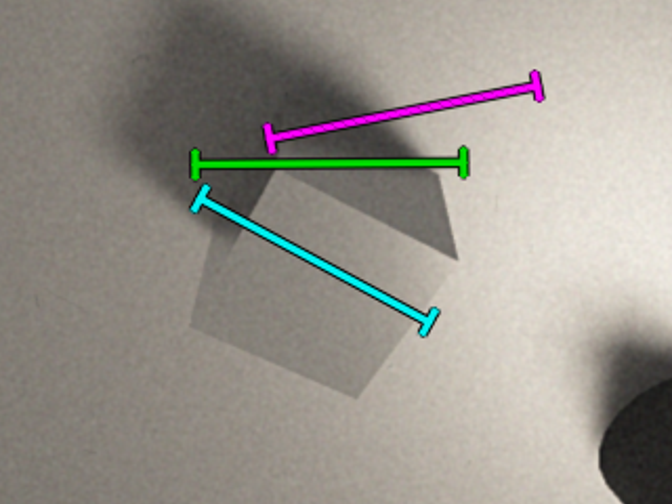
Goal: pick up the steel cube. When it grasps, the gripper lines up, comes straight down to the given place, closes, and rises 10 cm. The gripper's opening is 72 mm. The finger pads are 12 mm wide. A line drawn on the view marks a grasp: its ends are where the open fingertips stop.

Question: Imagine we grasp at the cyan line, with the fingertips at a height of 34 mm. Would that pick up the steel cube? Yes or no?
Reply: Yes
